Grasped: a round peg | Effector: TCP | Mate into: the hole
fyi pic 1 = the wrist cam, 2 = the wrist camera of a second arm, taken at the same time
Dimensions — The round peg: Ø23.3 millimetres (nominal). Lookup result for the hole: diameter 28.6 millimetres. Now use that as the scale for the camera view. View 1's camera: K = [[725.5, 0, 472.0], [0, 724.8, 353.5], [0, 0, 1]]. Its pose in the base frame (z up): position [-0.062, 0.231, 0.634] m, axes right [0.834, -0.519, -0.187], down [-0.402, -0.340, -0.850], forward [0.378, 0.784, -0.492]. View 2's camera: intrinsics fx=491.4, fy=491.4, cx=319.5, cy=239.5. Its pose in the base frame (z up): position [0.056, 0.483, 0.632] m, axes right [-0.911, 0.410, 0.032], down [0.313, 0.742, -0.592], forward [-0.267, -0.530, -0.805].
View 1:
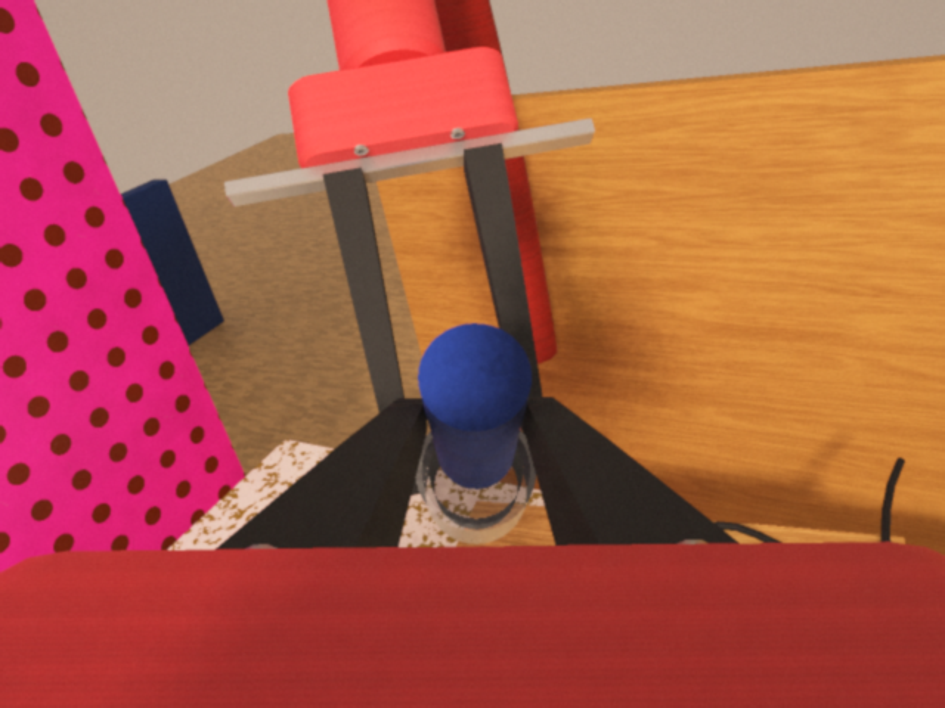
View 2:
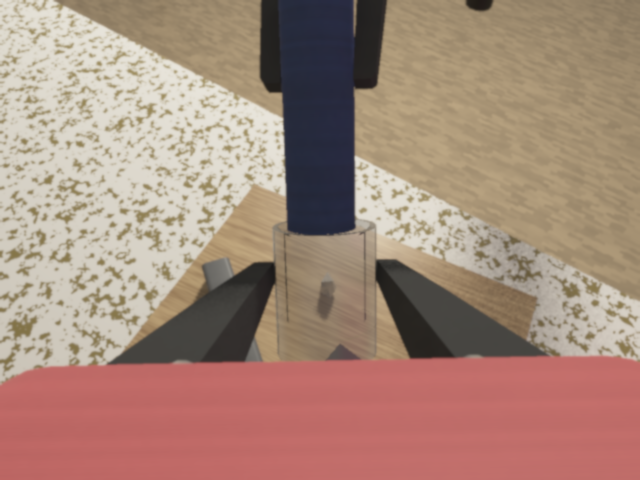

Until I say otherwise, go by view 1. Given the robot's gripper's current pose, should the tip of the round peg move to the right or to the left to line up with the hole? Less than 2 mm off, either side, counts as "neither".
neither
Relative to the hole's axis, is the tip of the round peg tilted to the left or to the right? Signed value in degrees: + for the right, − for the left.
0
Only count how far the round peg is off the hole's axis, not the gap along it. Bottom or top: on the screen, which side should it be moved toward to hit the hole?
bottom
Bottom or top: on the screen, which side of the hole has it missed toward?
top
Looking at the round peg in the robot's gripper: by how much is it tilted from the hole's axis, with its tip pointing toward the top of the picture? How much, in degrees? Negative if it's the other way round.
0
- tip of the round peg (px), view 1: (475, 450)
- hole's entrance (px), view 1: (475, 468)
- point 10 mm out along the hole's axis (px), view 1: (475, 462)
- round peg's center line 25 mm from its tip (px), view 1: (475, 431)
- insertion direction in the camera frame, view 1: [0.01, 0.33, 0.94]
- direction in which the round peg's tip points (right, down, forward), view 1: [0.01, 0.33, 0.94]
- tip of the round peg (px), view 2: (321, 228)
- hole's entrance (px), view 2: (324, 225)
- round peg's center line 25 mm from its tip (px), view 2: (319, 153)
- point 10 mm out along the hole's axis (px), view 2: (323, 197)
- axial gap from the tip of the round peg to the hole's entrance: 0.1 mm
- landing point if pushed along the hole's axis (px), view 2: (321, 228)
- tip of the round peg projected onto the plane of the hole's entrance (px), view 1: (475, 450)
